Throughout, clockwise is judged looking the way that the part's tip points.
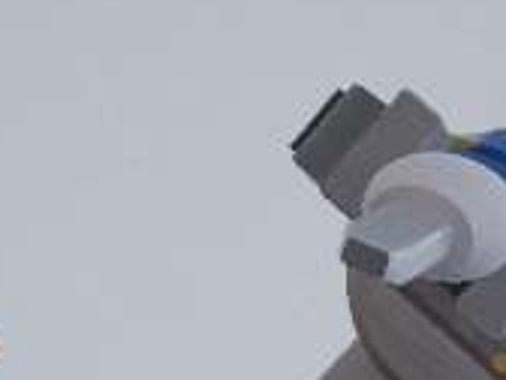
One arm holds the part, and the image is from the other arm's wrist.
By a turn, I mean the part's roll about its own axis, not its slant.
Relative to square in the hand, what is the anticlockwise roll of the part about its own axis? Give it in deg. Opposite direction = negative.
-20
